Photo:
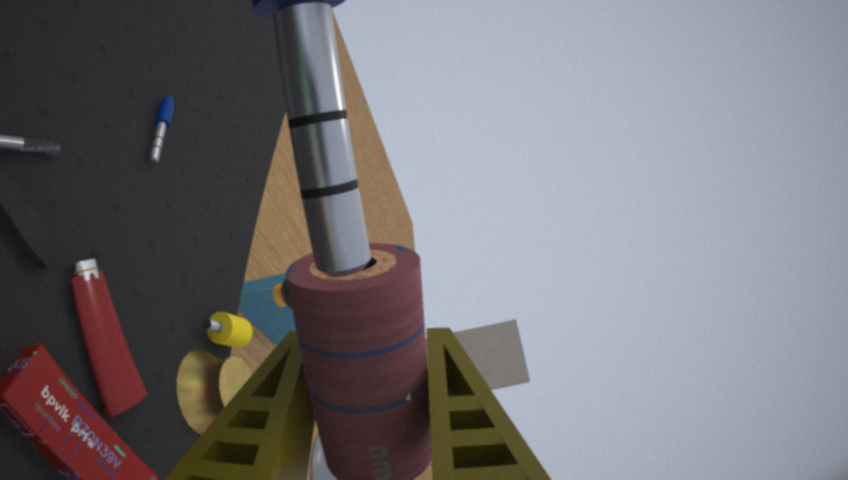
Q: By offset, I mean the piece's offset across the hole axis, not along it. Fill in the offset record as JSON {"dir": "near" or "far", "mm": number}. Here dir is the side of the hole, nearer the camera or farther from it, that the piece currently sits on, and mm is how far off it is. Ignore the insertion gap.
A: {"dir": "near", "mm": 12.2}
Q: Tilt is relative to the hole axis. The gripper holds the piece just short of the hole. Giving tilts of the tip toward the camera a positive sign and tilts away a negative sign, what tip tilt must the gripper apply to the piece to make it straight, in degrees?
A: -2.6°
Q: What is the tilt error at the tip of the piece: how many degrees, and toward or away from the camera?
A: 2.6° toward the camera
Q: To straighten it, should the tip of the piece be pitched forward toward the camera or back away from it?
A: The tip should be pitched back away from the camera.
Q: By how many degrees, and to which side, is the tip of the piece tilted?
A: 4.3° to the right
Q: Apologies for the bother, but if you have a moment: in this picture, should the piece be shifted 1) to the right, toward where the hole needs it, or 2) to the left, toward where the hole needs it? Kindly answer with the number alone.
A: 1
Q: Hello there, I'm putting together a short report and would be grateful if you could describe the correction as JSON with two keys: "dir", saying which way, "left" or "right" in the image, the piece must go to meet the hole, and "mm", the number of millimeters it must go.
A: {"dir": "right", "mm": 1.1}
